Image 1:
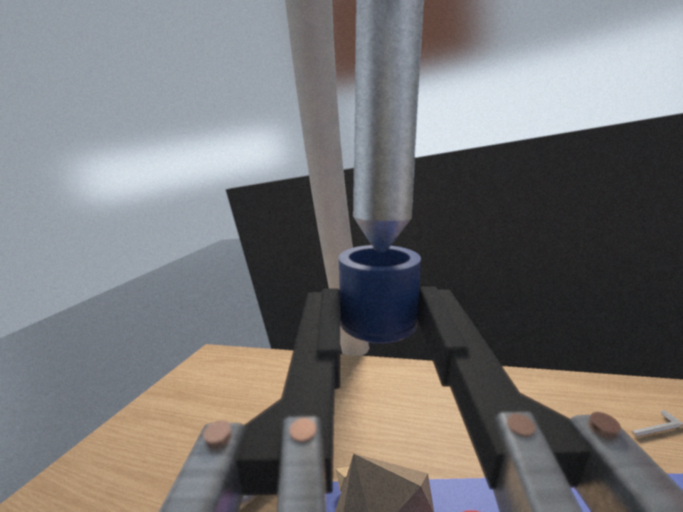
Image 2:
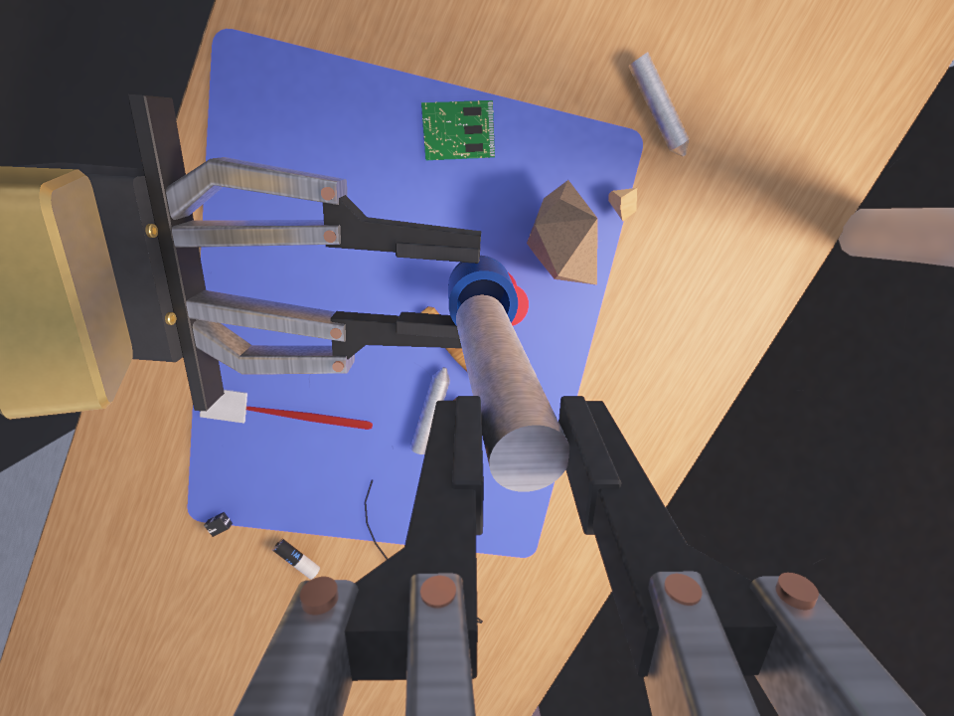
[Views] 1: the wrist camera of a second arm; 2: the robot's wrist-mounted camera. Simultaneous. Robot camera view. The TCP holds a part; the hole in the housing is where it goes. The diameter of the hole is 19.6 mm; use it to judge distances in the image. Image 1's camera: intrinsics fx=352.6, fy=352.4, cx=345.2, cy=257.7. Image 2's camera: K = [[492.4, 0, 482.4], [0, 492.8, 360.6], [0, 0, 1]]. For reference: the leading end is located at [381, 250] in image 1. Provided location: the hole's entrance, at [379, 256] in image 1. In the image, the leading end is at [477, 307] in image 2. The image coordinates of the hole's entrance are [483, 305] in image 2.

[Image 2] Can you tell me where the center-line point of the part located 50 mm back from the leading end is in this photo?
[500, 373]

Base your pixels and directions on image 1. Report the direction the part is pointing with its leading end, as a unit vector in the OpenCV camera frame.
[-0.01, 0.97, 0.25]

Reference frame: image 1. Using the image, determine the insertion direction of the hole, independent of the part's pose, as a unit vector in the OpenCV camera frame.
[0.01, 0.95, 0.31]

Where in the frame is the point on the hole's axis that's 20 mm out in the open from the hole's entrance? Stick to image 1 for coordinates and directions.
[380, 193]

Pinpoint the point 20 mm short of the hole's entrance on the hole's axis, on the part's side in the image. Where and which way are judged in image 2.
[487, 324]

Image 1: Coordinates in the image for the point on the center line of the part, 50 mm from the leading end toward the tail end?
[387, 73]

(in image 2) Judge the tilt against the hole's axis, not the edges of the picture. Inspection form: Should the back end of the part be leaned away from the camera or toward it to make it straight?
The back end should be leaned 2° toward the camera.

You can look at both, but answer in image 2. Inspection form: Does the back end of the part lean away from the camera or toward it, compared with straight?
The back end leans 2° away from the camera.

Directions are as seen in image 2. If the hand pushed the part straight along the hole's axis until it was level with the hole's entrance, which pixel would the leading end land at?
[476, 305]

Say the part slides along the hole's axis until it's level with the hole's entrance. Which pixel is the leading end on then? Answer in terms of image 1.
[380, 259]

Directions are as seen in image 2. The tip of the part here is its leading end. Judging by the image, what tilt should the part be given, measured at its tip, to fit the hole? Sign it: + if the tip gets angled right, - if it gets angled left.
4°

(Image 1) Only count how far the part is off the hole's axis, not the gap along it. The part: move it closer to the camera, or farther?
Farther

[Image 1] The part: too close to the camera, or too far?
Too close
